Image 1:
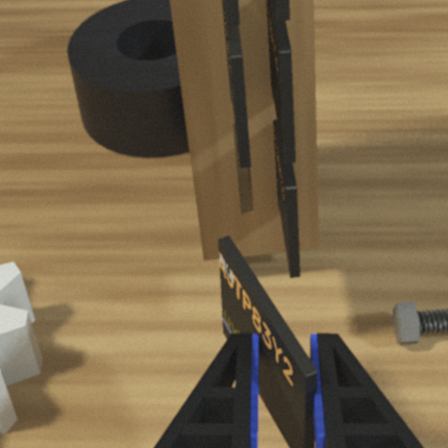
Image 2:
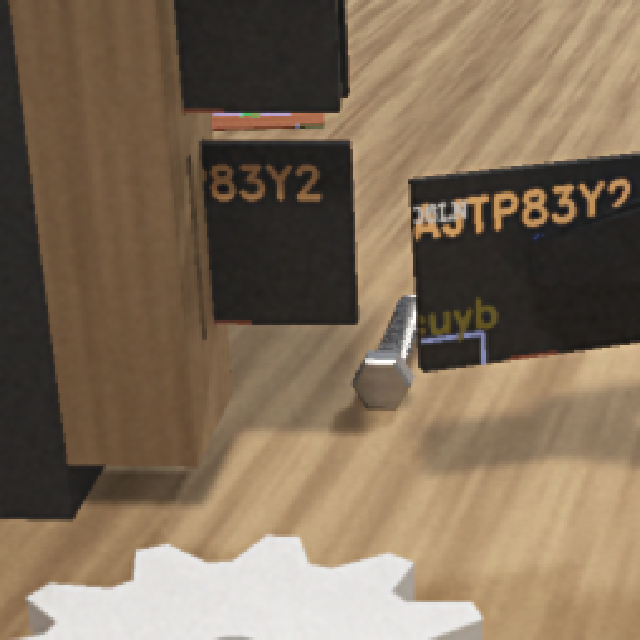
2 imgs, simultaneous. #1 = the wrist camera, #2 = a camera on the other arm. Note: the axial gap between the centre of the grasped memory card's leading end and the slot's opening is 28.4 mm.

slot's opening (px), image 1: [243, 170]
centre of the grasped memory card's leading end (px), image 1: [225, 285]
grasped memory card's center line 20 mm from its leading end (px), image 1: [275, 367]
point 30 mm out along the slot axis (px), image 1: [256, 283]
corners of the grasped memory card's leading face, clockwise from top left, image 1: [217, 238], [228, 234], [232, 328], [222, 332]
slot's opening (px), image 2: [197, 252]
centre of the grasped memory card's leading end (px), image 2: [415, 277]
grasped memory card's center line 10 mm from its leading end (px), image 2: [492, 268]
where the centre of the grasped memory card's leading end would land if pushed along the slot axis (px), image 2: [189, 276]
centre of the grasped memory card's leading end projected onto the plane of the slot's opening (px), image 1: [216, 177]

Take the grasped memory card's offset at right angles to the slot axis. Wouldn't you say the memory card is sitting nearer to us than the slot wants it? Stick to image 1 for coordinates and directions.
No

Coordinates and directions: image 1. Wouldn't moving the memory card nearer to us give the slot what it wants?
Yes

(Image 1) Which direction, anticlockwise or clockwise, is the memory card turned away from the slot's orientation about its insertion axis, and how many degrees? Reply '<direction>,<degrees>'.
clockwise,3

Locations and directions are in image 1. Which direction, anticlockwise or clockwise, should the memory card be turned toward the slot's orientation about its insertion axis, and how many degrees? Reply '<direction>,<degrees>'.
anticlockwise,3

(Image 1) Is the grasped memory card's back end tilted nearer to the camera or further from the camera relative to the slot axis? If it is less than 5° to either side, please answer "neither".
neither

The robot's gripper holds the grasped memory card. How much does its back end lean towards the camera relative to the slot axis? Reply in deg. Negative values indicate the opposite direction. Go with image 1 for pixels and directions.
1

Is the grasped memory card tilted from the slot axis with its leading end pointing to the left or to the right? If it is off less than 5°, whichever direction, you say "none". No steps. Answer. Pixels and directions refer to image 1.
left

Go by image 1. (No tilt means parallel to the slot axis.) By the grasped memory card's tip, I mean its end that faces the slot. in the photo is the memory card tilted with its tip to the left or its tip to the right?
left

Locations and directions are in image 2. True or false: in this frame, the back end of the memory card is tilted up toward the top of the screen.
True

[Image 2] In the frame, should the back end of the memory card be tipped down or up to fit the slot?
down
